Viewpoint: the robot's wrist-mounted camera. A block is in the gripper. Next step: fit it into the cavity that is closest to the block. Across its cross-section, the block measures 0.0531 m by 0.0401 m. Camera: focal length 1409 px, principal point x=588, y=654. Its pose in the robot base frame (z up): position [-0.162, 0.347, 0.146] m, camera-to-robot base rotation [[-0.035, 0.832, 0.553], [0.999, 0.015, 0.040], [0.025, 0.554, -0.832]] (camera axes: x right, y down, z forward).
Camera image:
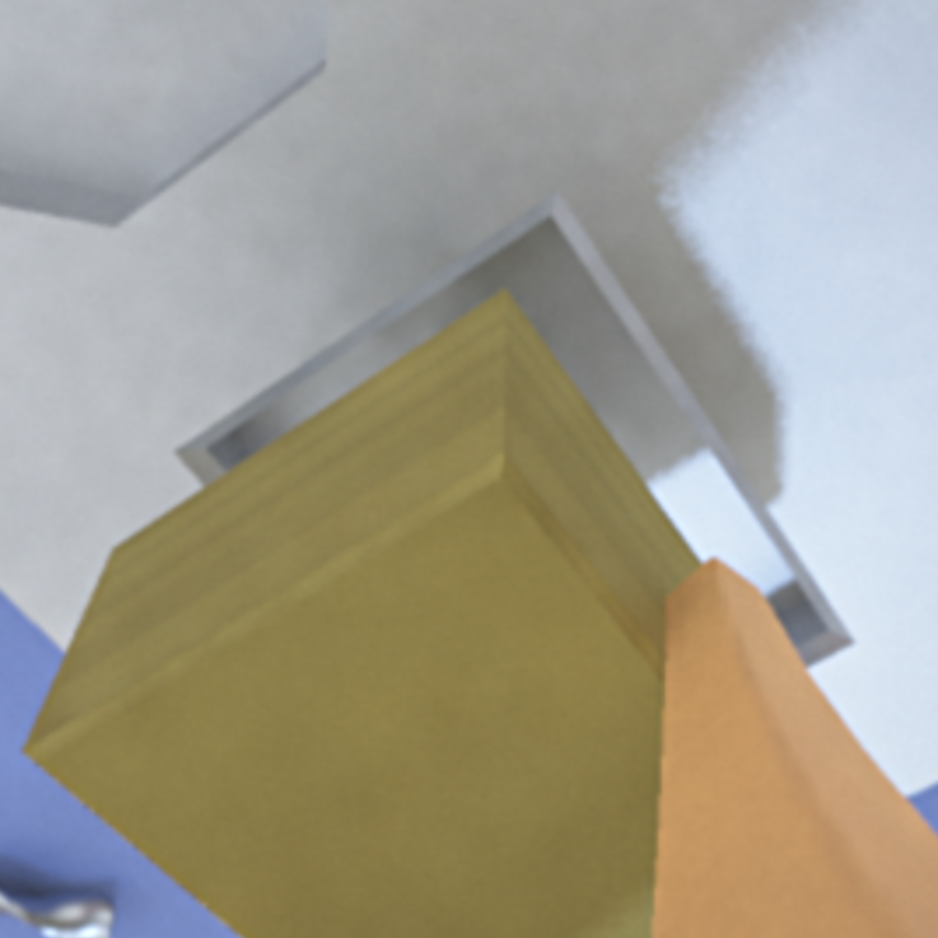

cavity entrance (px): x=531, y=552
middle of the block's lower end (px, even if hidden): x=492, y=643
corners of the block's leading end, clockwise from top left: x=130, y=544, x=502, y=299, x=814, y=730, x=485, y=899
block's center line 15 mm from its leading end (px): x=491, y=748
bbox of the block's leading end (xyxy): [130, 299, 814, 899]
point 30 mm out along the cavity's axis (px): x=529, y=718
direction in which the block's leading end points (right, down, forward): [-0.04, -0.58, 0.82]
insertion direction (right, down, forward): [-0.03, -0.55, 0.83]
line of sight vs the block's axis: 35°
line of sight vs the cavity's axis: 30°

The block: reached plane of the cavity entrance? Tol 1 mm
no
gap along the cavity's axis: 26 mm
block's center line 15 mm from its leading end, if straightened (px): x=487, y=745
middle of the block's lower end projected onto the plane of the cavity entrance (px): x=500, y=508

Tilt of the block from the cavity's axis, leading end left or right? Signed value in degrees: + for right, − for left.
-1

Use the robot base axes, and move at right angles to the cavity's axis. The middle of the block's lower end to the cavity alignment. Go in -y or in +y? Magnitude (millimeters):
+y, 3 mm

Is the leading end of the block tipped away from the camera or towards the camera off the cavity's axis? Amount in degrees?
towards, 1°

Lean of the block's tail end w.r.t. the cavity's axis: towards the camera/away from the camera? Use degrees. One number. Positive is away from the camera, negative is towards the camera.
1

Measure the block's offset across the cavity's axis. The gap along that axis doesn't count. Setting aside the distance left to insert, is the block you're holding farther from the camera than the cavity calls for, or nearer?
Nearer

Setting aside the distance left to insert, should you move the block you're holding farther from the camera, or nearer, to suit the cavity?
Farther

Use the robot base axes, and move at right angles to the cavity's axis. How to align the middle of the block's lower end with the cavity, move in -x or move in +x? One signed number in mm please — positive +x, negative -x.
5

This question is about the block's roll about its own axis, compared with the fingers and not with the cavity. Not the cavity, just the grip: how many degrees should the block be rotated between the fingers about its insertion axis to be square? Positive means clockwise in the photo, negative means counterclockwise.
-15°

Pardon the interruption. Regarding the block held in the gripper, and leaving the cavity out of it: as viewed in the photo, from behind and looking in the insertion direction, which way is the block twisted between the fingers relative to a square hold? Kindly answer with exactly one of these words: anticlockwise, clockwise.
clockwise

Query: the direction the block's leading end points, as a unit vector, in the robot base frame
[-0.03, -0.02, -1.00]

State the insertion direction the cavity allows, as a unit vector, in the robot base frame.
[0.00, 0.00, -1.00]
